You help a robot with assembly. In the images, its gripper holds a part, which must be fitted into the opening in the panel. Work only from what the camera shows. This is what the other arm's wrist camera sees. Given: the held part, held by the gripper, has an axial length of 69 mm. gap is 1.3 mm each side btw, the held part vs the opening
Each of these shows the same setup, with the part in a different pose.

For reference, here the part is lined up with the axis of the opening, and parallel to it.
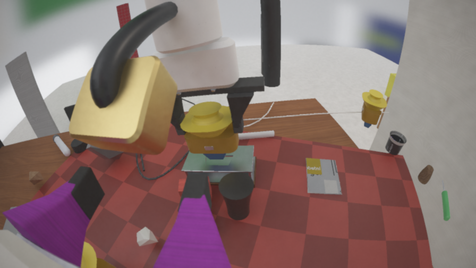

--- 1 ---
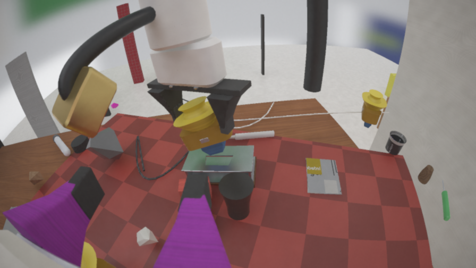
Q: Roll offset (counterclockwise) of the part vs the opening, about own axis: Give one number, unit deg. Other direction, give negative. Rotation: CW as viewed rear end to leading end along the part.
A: 6
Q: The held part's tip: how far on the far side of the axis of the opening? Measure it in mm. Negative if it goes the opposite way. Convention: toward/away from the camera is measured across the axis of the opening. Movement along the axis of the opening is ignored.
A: 6
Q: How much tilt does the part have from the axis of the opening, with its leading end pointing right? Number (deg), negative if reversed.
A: 11
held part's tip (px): (216, 151)
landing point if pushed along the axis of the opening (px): (218, 157)
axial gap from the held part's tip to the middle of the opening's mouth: 9 mm

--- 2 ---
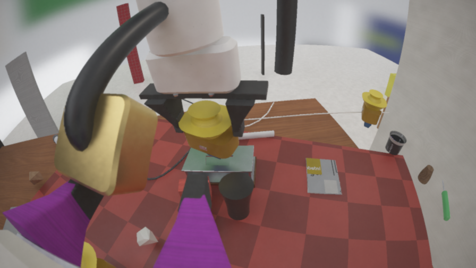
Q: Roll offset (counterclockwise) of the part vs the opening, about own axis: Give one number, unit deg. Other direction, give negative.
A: -22
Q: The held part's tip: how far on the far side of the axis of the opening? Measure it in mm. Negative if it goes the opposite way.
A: -1
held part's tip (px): (216, 154)
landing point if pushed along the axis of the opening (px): (217, 160)
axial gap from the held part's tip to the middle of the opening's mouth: 11 mm

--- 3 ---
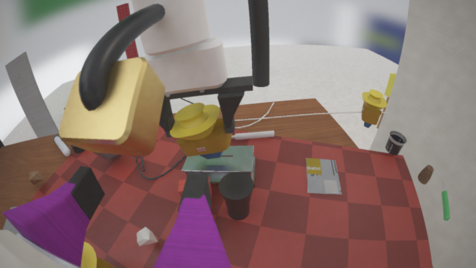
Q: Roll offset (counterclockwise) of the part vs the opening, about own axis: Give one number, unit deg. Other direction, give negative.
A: 0
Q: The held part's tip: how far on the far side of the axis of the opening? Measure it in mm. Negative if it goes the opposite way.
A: 1
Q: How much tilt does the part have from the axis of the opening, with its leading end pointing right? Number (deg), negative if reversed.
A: 11
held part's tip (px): (214, 155)
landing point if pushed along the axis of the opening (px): (215, 160)
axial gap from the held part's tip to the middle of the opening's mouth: 8 mm

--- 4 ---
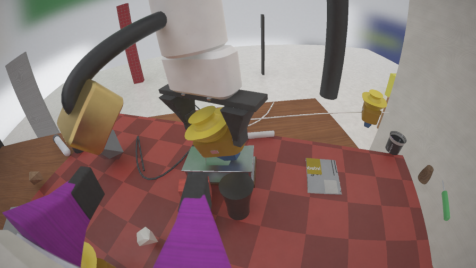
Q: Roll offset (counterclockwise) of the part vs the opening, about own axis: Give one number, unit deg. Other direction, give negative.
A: -13
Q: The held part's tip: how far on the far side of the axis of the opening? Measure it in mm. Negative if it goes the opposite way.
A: -5
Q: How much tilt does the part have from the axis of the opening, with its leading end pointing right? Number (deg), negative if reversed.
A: 19
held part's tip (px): (231, 157)
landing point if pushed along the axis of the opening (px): (232, 159)
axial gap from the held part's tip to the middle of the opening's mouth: 3 mm

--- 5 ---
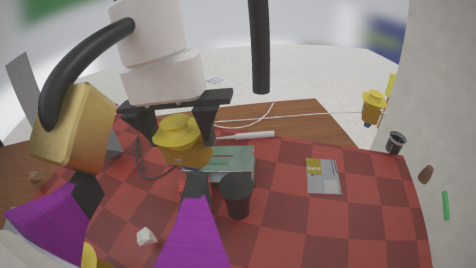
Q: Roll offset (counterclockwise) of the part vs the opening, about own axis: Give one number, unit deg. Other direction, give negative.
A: -12
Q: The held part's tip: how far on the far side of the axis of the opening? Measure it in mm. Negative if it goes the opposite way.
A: -3
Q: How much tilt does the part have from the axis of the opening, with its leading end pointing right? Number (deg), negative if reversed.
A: 2
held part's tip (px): (193, 168)
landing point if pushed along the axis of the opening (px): (194, 169)
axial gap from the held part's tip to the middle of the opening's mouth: 3 mm

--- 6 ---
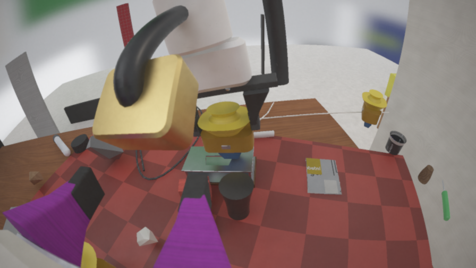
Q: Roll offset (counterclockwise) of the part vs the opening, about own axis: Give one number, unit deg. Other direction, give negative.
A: 0
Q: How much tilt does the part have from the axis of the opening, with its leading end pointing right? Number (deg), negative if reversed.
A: -1
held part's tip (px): (231, 156)
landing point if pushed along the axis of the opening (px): (232, 157)
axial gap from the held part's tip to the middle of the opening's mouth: 2 mm

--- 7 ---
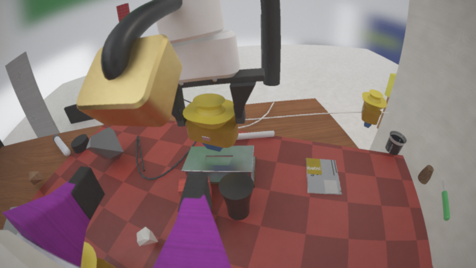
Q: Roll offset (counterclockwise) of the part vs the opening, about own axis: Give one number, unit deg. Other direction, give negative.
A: -13
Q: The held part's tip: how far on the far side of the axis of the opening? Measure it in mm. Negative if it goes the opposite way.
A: 11
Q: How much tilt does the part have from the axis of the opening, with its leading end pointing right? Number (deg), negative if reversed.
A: -5
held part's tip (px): (214, 147)
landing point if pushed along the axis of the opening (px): (216, 154)
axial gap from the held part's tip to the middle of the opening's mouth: 12 mm
